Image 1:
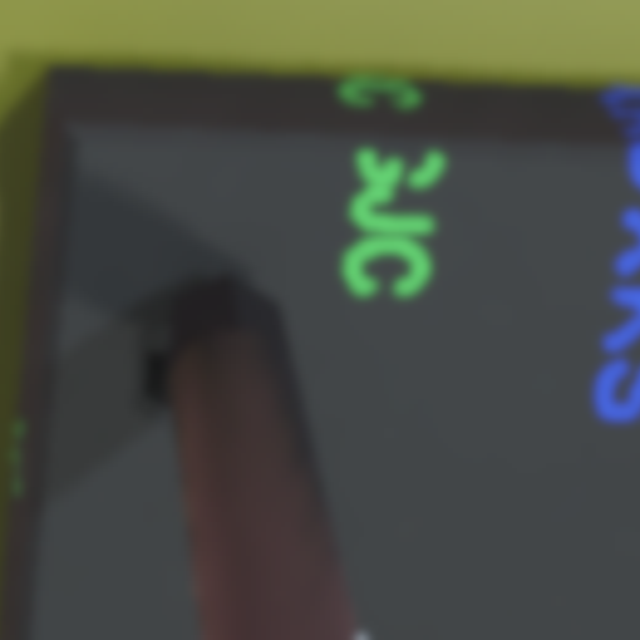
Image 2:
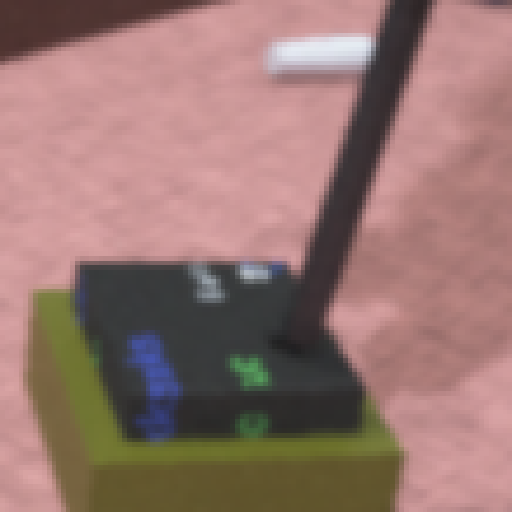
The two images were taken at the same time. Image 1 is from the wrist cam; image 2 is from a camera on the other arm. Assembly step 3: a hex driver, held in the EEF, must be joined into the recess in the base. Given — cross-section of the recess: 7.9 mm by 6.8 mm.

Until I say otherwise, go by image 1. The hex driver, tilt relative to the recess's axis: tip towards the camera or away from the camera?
Away

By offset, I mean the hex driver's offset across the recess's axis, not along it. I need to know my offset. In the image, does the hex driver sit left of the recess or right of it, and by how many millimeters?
Right of it, 1.8 mm

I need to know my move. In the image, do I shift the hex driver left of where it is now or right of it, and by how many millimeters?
Left of it, 1.8 mm

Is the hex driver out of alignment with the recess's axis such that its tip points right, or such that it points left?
Right

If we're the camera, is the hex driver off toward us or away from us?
toward us

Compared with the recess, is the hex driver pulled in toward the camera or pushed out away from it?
Pulled in
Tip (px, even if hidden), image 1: (223, 327)
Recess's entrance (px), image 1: (205, 372)
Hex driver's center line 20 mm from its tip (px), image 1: (247, 459)
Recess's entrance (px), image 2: (289, 342)
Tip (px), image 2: (299, 338)
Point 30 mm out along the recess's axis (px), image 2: (316, 184)
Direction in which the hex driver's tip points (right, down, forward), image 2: [-0.27, 0.80, 0.53]
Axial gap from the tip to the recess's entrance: 3.2 mm
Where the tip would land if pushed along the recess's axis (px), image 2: (296, 354)
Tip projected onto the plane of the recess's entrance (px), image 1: (215, 302)

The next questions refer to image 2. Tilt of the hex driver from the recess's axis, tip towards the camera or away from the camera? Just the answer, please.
Away
